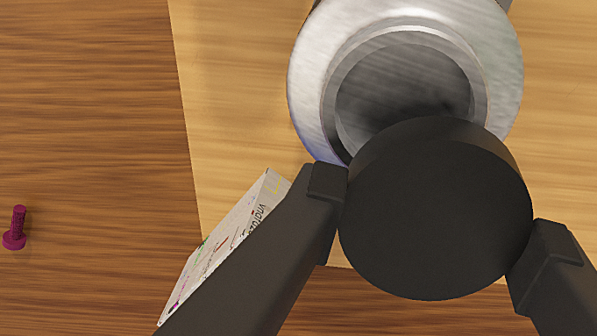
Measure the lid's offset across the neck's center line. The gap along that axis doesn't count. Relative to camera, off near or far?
Far

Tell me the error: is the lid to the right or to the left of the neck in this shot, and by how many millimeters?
To the right, 4.5 millimeters
